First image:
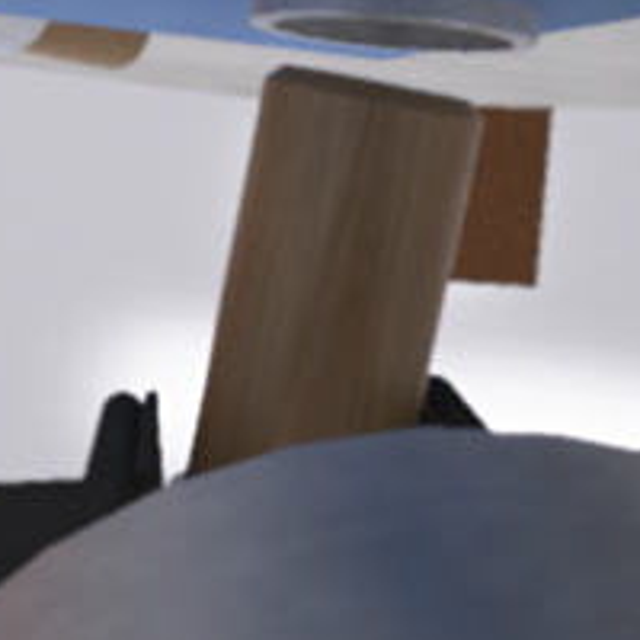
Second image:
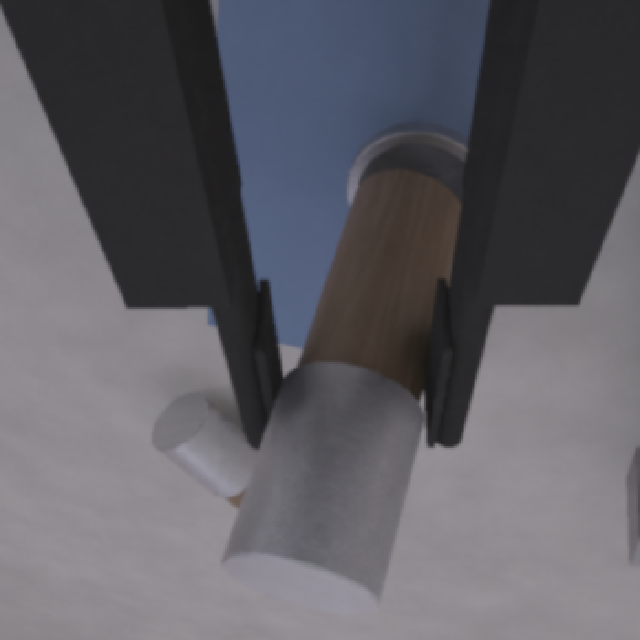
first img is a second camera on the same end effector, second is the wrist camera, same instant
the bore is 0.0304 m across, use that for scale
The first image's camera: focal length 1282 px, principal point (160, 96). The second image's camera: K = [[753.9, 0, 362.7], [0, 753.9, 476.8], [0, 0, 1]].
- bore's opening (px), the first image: (390, 36)
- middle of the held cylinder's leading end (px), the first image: (375, 81)
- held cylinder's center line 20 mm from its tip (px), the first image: (343, 238)
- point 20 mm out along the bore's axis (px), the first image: (375, 194)
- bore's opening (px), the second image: (418, 198)
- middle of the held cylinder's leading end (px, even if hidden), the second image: (409, 209)
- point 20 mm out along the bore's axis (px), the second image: (408, 255)
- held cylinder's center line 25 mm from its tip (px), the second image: (385, 290)
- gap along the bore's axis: 6.1 mm
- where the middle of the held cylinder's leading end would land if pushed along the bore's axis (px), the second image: (412, 192)
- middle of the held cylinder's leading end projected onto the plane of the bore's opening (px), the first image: (380, 33)
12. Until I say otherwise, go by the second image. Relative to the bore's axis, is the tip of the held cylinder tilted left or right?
right
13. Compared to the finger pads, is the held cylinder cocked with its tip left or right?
right
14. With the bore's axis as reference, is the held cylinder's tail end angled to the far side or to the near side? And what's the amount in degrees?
7° to the far side
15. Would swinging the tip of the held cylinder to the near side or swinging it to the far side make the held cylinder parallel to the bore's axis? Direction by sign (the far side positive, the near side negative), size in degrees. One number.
7
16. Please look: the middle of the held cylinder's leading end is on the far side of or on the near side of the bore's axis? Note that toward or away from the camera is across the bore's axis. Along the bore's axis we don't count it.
near side
